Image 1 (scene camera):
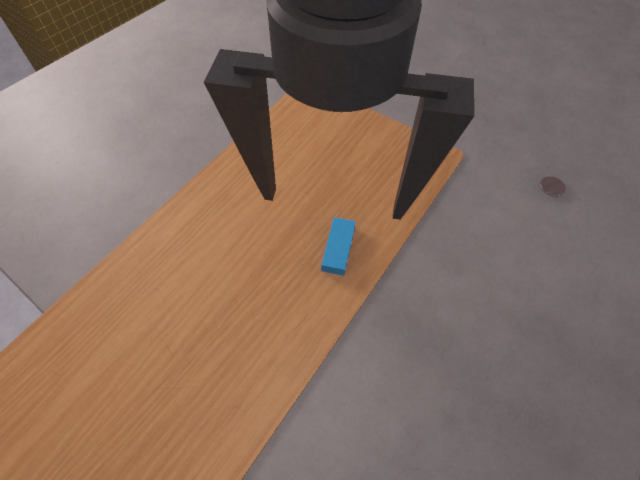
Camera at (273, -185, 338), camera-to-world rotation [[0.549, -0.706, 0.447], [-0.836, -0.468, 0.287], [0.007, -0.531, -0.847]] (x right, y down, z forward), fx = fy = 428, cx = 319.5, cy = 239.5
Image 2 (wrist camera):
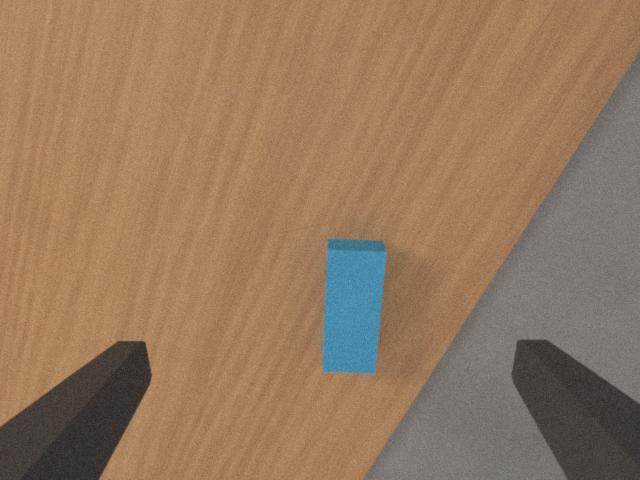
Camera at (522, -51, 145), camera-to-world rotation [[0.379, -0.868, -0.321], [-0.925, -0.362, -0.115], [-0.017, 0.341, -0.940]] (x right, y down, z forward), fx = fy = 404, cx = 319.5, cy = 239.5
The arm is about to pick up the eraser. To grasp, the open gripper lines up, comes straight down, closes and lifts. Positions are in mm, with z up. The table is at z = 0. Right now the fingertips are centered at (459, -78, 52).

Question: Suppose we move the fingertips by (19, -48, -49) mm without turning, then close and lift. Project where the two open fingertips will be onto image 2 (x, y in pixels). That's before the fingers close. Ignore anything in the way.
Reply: (333, 284) and (594, 282)

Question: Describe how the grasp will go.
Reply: A finger hits the eraser on the way in.

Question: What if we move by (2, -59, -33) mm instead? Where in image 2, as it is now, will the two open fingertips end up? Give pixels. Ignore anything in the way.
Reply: (344, 351) and (619, 350)

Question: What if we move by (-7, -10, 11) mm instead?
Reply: (164, 419) and (552, 419)
